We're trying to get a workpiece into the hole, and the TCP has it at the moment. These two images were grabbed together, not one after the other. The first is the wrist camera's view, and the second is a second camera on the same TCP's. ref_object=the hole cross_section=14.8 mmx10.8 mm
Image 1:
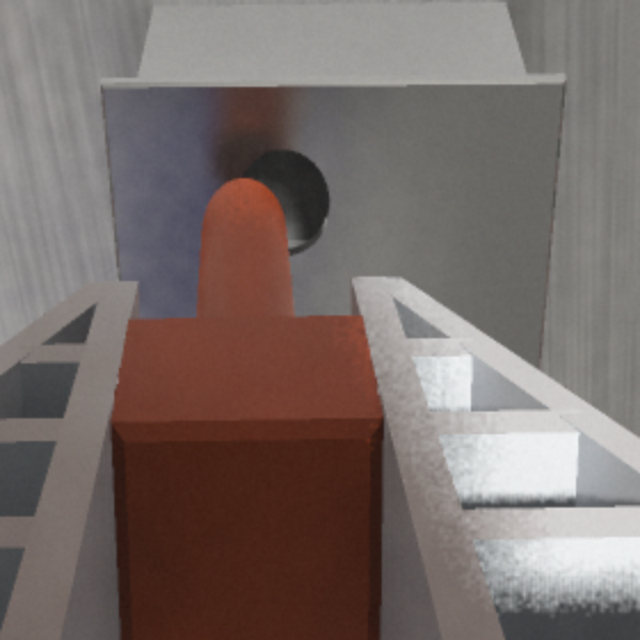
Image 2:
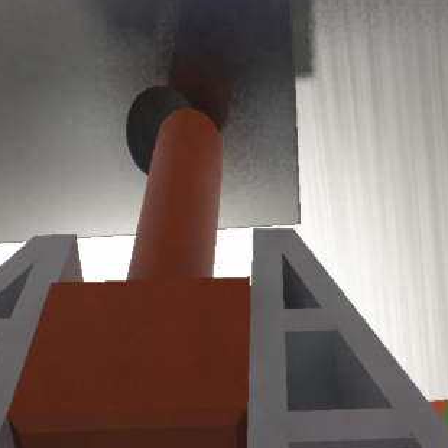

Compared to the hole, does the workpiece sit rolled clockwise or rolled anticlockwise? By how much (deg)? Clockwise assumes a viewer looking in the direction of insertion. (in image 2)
0.7° clockwise
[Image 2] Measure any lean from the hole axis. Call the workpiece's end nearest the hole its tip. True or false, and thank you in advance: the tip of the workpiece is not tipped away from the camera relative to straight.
True
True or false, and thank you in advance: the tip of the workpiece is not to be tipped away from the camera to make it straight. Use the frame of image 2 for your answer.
False
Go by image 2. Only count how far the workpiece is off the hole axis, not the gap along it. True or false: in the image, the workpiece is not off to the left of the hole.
True
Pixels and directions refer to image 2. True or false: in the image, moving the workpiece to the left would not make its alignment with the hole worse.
True
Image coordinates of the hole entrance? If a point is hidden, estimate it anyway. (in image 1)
(283, 203)
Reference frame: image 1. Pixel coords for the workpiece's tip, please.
(244, 233)
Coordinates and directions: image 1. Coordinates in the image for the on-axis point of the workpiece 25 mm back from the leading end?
(245, 331)
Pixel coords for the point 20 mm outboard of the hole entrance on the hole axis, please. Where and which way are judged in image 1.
(280, 310)
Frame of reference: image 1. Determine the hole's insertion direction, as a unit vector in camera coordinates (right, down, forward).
[0.04, -0.48, 0.88]
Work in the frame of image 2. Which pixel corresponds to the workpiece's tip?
(190, 148)
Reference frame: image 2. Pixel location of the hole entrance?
(162, 134)
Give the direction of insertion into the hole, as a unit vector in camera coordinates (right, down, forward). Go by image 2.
[-0.09, -0.29, 0.95]
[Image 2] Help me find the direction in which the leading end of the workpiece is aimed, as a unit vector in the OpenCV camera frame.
[-0.04, -0.50, 0.87]
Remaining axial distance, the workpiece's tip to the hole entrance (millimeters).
6.8 mm
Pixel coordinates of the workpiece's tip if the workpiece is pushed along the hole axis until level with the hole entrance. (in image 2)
(191, 136)
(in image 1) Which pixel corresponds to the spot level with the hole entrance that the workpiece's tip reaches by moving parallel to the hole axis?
(246, 200)
